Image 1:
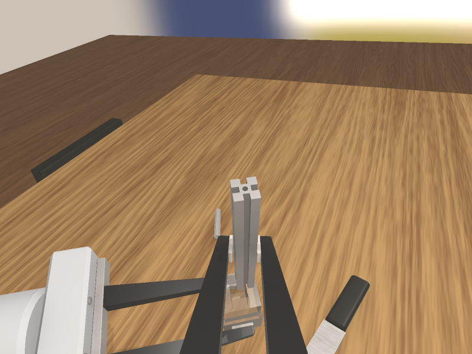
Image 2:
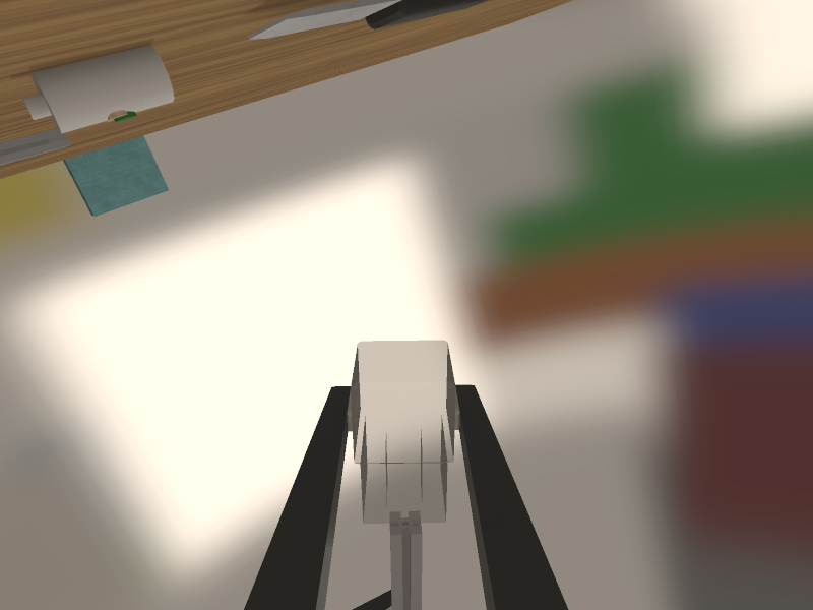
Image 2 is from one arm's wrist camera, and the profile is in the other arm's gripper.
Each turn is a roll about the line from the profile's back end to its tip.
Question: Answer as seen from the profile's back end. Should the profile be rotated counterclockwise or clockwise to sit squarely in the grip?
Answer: Clockwise
